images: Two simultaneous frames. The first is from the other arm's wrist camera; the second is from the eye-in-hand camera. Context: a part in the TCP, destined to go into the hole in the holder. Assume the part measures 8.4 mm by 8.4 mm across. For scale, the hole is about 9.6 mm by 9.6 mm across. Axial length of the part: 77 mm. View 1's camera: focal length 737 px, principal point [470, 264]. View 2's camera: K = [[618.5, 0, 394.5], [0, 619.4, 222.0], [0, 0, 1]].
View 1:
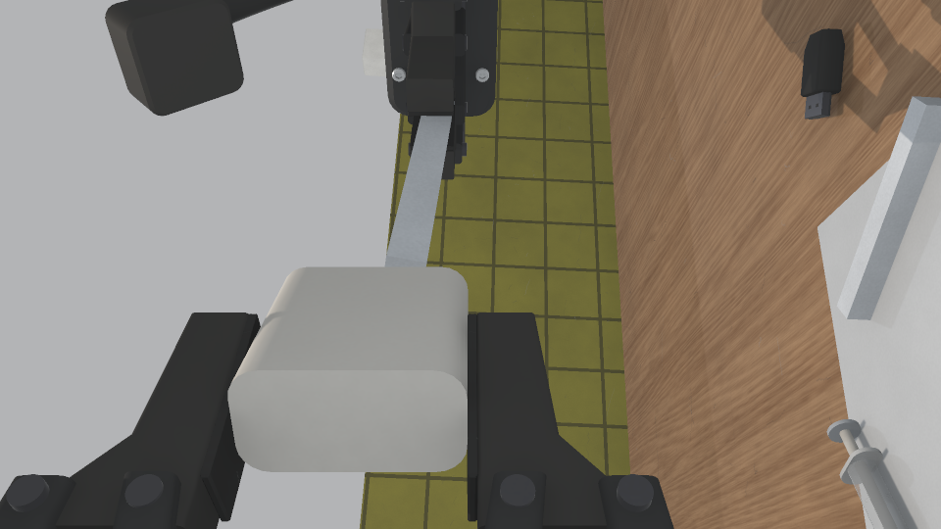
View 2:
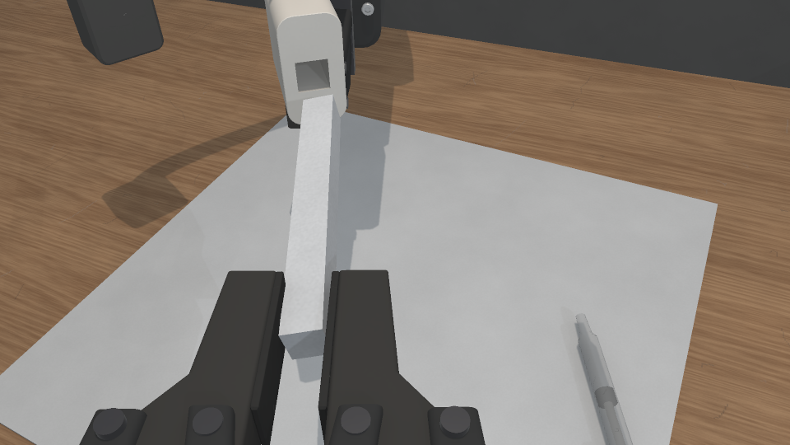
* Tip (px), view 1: [403, 274]
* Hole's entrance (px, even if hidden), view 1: [383, 308]
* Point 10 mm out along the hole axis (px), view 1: [388, 285]
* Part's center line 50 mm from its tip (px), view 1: [428, 157]
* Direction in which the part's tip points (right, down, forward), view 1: [-0.06, 0.60, -0.79]
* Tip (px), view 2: [322, 109]
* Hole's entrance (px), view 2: [312, 76]
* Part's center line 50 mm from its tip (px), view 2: [313, 241]
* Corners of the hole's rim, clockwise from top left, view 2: [294, 63], [327, 58], [330, 88], [298, 92]
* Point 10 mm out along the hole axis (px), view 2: [318, 92]
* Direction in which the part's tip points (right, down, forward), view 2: [-0.05, -0.71, 0.70]
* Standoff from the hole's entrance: 14.5 mm
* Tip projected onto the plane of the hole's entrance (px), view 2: [313, 84]
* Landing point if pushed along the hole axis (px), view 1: [397, 307]

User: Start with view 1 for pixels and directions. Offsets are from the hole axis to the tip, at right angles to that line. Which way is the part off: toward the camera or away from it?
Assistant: Toward the camera, 0.7 mm.

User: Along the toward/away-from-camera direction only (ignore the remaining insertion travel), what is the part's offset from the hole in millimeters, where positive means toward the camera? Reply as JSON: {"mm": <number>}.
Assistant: {"mm": 0.7}

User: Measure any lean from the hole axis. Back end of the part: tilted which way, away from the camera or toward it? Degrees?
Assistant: Toward the camera, 13°

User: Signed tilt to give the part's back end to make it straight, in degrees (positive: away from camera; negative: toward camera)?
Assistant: +13°

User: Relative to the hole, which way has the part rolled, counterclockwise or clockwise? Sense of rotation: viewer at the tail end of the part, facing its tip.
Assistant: Counterclockwise

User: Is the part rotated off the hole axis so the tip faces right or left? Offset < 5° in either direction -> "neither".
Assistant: neither

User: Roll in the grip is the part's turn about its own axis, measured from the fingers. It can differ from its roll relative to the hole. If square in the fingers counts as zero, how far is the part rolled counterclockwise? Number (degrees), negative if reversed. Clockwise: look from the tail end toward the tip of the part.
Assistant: 10

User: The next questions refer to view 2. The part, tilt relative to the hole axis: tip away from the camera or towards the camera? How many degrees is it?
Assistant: Towards, 1°
